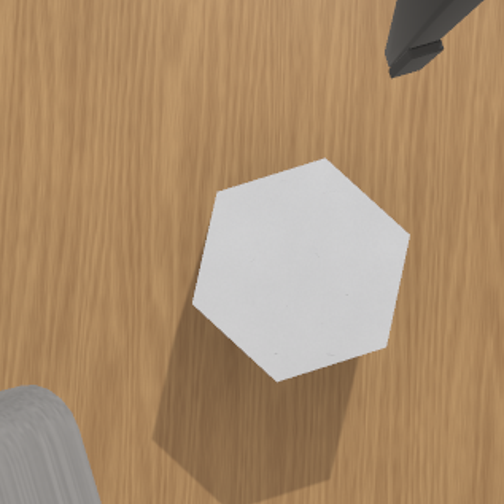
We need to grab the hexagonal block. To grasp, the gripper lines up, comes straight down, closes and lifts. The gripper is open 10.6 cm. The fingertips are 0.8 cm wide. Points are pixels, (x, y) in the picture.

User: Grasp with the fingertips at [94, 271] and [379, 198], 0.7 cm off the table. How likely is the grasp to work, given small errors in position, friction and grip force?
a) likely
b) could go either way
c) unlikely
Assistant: b
